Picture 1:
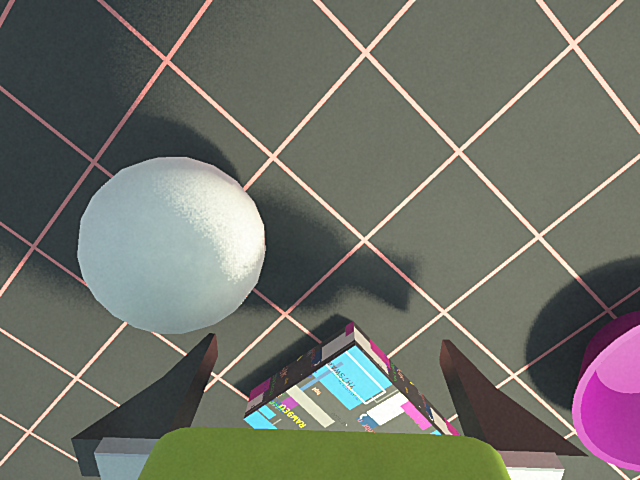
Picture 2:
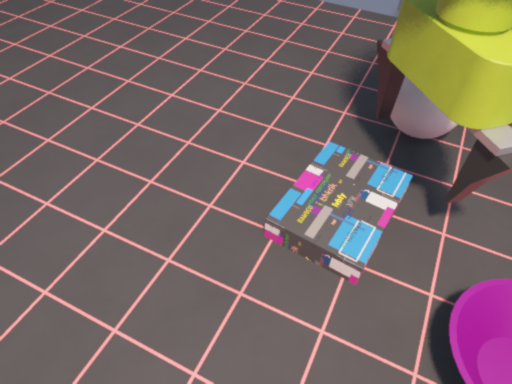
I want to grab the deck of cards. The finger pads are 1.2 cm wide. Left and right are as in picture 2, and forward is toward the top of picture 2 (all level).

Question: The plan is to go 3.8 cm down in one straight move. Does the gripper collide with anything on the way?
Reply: Yes.
